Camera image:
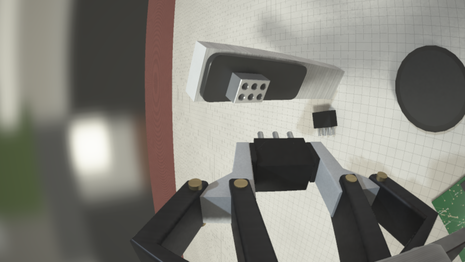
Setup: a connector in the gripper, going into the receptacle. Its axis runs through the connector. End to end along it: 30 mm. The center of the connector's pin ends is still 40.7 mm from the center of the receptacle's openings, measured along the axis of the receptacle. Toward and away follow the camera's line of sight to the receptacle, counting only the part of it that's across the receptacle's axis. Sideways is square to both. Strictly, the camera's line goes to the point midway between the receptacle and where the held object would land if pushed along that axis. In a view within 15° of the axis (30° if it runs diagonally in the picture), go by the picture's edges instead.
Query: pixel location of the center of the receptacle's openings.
(252, 91)
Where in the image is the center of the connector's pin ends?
(274, 139)
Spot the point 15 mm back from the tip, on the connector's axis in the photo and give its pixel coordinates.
(278, 157)
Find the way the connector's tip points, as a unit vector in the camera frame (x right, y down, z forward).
[0.00, -0.56, 0.83]
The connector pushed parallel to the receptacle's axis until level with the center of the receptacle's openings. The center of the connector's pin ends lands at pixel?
(235, 101)
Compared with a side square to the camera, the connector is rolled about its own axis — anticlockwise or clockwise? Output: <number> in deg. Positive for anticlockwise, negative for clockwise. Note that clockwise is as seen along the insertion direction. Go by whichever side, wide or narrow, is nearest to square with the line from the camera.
-18
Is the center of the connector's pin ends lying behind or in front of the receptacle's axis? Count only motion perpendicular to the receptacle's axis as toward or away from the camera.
in front
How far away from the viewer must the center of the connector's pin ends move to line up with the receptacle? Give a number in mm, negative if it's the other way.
6.6
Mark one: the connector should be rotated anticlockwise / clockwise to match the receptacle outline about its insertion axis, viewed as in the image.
clockwise
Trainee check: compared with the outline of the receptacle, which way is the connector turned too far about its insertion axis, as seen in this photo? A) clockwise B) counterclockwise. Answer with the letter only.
B
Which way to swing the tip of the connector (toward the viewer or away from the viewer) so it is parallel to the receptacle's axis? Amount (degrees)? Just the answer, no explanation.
28 degrees toward
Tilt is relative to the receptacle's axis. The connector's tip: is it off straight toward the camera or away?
Away, by 28°.
